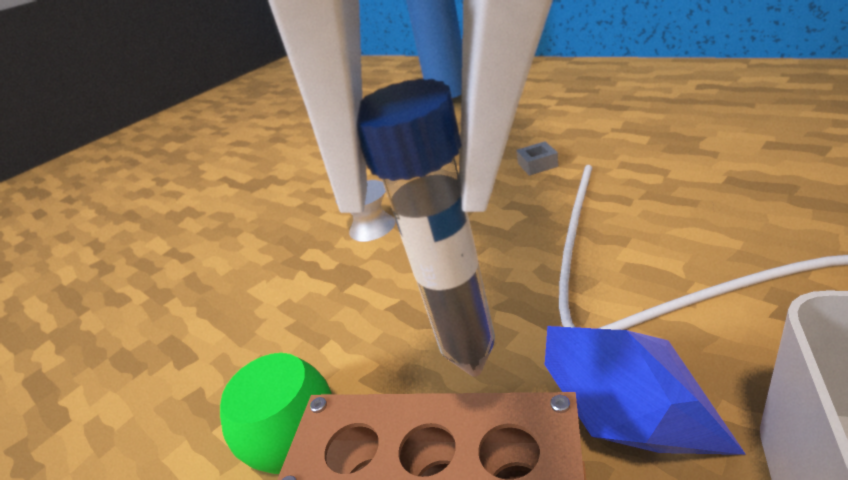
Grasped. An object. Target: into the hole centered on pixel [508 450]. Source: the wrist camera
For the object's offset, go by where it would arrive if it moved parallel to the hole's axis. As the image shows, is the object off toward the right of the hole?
No

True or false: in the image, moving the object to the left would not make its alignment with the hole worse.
False

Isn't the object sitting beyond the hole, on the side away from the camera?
Yes

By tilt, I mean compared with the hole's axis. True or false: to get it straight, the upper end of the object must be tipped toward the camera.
False

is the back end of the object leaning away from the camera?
no

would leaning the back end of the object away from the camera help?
yes
